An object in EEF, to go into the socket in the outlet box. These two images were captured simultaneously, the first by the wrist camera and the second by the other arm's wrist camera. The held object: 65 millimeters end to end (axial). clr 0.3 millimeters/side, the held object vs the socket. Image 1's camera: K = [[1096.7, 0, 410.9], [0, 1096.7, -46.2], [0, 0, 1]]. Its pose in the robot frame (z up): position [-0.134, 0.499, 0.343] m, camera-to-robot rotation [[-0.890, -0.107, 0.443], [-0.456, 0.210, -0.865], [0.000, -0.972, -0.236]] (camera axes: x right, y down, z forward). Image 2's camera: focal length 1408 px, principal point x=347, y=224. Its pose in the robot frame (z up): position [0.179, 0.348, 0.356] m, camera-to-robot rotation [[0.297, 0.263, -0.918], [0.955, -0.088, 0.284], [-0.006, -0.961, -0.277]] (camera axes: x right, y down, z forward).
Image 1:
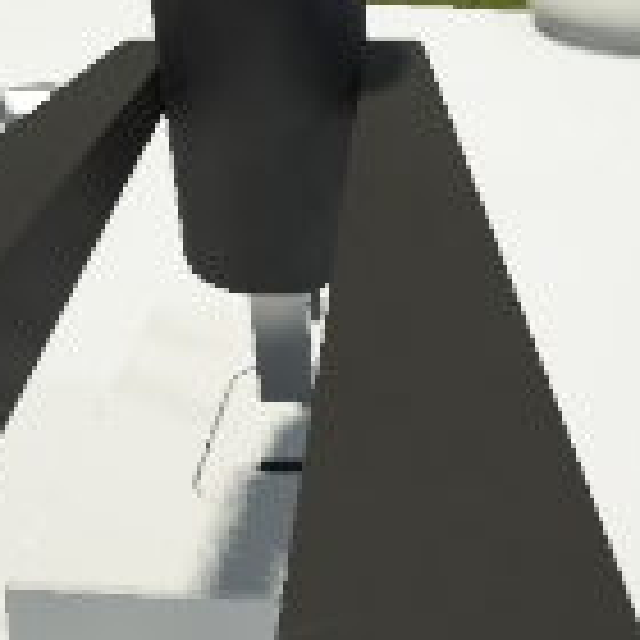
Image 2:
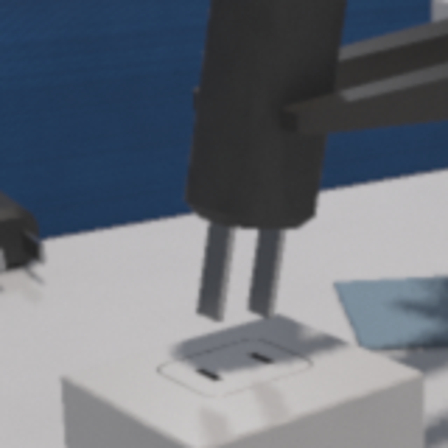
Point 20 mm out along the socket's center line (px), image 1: x=293, y=284
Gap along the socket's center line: 10.2 mm
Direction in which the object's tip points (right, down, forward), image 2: [-0.15, 0.98, 0.15]
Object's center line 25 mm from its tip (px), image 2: x=253, y=187
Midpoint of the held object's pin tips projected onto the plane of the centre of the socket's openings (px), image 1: x=295, y=431
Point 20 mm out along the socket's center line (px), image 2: x=232, y=267
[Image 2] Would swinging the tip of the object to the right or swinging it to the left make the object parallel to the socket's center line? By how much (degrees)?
9.5° right
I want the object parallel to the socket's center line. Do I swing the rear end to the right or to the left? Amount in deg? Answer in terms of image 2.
9.5° left
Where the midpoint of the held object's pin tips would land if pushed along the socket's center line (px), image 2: x=236, y=366
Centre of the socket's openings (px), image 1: x=297, y=430
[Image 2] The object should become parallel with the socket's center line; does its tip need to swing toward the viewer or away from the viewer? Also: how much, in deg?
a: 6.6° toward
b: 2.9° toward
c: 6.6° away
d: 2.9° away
c
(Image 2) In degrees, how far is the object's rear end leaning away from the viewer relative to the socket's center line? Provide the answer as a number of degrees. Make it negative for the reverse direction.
6.6
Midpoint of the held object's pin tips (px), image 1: x=293, y=358
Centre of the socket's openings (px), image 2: x=235, y=366
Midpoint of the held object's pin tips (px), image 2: x=235, y=316
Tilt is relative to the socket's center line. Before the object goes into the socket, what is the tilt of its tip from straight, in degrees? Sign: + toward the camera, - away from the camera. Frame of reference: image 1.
-11.3°
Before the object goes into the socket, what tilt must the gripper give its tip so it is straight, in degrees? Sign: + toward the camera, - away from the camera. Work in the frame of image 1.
+11.3°
